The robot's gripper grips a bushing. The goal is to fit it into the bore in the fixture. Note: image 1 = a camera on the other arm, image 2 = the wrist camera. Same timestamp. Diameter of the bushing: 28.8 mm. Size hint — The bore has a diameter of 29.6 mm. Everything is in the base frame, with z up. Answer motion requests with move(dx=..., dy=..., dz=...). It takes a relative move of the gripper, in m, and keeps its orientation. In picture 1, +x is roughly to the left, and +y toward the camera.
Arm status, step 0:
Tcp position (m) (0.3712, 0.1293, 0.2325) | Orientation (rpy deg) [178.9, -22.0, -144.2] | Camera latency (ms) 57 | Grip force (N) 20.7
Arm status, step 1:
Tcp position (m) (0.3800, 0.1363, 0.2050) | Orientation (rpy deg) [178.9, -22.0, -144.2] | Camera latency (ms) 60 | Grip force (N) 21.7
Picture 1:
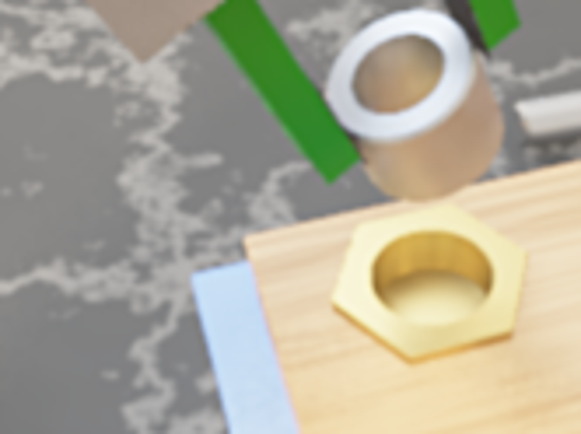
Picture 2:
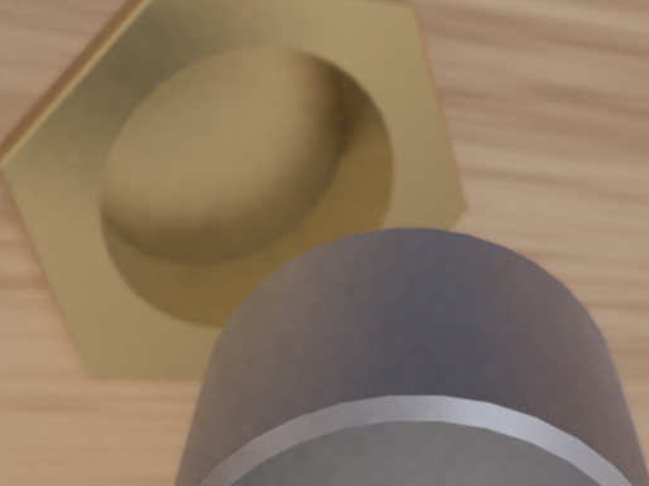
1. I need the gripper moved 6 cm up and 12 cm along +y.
move(dx=0.0000, dy=0.1200, dz=0.0600)
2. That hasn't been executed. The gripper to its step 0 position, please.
move(dx=-0.0088, dy=-0.0070, dz=0.0275)
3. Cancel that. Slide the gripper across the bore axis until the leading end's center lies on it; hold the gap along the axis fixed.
move(dx=0.0000, dy=0.0000, dz=0.0000)
